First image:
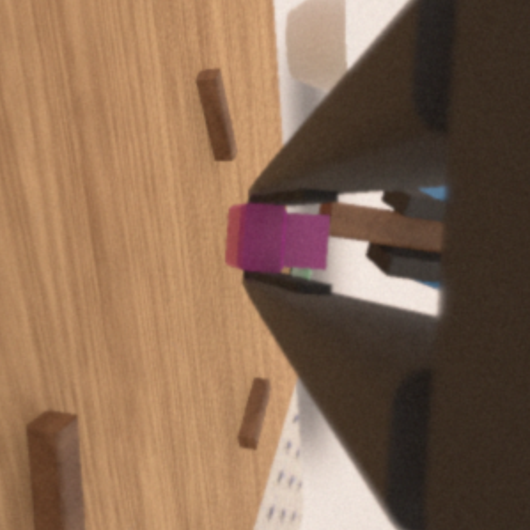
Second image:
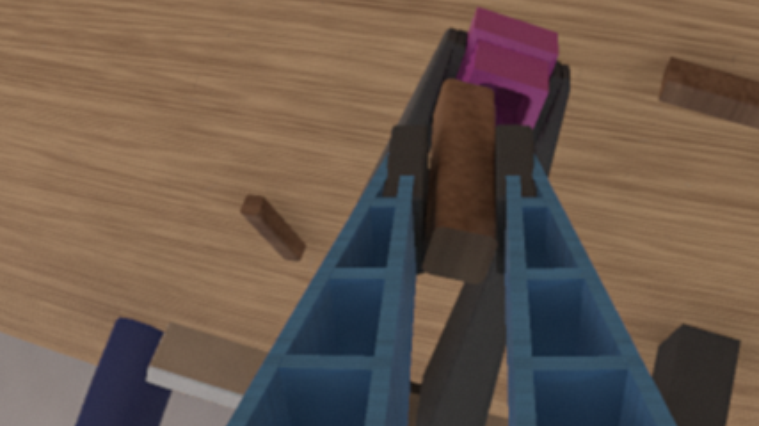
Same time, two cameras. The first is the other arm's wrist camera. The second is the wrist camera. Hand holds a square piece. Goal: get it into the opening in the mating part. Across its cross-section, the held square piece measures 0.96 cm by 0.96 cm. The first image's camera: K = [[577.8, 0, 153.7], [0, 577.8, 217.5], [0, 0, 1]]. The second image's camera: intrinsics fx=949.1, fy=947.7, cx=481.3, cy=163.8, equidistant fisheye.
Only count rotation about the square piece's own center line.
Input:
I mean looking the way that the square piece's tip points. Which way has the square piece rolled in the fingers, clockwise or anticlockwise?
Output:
clockwise

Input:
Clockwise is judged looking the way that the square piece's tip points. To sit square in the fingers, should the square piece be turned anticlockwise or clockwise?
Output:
anticlockwise

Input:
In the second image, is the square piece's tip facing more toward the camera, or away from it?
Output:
away

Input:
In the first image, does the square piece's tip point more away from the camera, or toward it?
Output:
toward
